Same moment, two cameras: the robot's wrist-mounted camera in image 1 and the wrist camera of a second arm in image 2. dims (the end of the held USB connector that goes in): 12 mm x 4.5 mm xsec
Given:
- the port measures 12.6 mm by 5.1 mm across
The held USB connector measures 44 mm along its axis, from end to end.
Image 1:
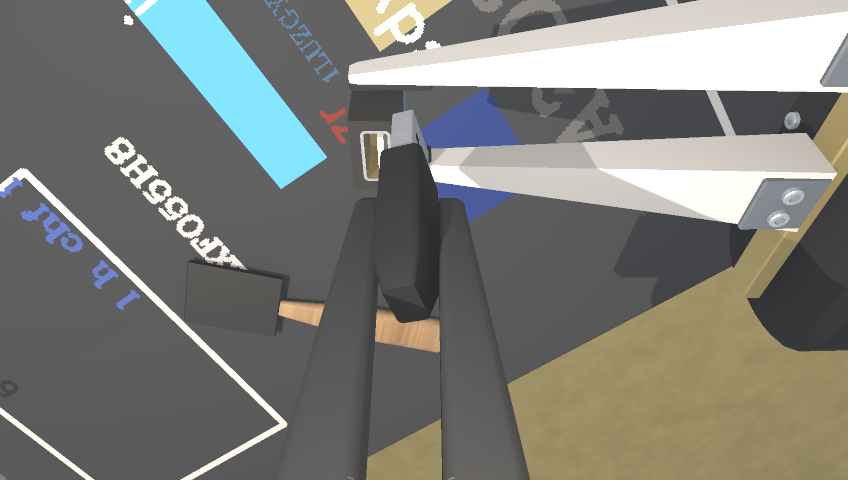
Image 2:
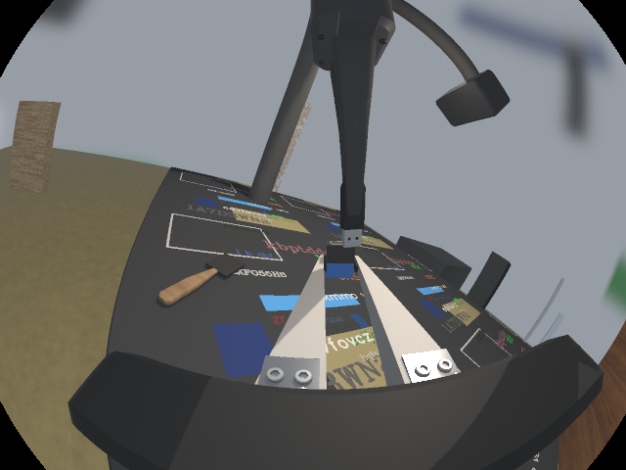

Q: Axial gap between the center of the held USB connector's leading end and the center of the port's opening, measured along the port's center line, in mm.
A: 0.3 mm
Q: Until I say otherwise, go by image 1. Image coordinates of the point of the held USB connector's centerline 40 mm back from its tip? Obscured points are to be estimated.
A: (406, 284)
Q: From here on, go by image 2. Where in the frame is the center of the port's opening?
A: (340, 242)
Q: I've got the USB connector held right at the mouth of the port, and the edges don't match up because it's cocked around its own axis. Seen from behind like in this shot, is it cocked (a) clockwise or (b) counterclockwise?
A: b
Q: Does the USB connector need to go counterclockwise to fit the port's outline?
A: No
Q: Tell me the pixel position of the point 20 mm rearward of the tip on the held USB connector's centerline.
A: (352, 215)
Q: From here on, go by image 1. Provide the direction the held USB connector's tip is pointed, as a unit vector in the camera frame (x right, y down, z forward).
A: [0.00, -0.75, 0.67]
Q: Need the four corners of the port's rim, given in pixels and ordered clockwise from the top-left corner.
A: (363, 133), (387, 133), (389, 178), (367, 178)
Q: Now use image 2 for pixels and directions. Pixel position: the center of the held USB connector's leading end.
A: (351, 246)
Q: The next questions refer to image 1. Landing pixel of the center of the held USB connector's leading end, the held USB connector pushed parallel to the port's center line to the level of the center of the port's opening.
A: (411, 133)
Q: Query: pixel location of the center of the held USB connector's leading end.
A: (411, 133)
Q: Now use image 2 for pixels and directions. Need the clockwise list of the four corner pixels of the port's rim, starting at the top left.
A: (331, 241), (349, 241), (350, 244), (331, 243)
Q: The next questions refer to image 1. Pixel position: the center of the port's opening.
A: (376, 156)
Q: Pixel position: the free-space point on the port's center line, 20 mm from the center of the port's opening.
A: (370, 221)
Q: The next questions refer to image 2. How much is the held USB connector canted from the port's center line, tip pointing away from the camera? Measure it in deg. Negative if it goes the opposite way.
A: 0.3
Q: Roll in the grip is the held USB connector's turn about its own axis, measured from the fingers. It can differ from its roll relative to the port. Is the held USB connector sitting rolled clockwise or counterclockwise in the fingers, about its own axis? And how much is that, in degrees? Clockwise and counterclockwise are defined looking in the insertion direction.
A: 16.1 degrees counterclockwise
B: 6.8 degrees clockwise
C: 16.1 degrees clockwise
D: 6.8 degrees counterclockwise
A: A
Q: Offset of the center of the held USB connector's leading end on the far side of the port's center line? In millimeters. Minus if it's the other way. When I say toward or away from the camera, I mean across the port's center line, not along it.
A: -6.8
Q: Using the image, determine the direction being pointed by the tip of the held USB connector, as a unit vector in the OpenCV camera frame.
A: [0.01, 0.96, 0.29]
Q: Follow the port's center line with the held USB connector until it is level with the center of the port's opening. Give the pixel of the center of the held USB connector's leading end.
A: (351, 246)
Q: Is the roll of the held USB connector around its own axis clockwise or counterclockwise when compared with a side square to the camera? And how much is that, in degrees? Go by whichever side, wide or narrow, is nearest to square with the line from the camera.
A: Counterclockwise, 24.3 degrees
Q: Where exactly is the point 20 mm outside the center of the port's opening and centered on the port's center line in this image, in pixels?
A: (341, 213)
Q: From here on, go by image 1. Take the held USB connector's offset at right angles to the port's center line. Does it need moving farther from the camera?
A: Yes.
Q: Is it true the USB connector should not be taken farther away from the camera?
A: No
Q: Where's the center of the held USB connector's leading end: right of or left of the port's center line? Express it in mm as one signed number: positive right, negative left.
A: 7.0
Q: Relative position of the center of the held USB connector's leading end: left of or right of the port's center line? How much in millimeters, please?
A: Right, 7.0 mm
